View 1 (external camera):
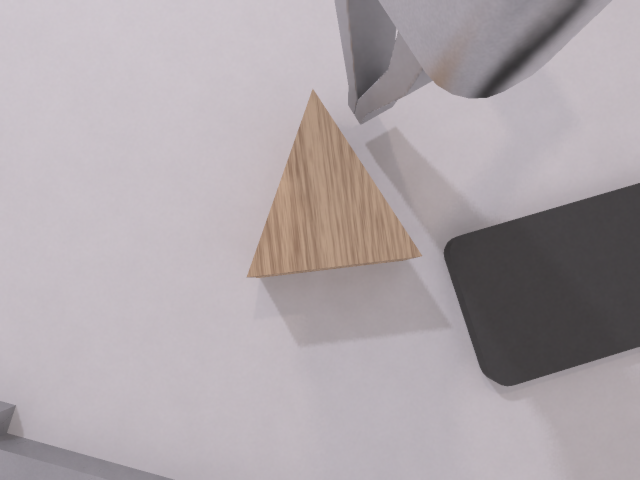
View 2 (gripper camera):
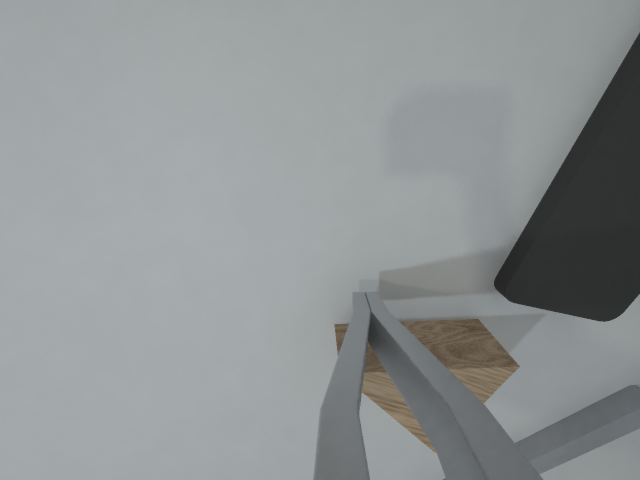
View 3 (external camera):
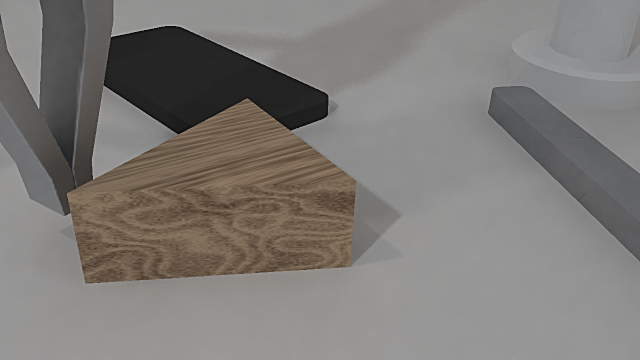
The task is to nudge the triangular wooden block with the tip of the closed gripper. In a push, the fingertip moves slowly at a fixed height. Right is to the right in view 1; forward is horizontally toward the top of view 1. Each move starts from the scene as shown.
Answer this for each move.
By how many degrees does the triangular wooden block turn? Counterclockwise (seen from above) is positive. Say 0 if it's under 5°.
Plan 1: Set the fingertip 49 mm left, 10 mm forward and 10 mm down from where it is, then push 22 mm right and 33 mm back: -26
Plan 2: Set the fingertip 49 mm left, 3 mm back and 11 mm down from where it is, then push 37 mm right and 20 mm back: -38
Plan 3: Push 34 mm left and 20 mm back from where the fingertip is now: 25
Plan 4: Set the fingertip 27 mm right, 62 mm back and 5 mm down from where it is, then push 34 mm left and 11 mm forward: 0
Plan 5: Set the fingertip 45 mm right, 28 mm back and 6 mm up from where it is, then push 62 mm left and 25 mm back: 0
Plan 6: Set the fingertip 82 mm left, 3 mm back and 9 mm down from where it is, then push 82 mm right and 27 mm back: -56
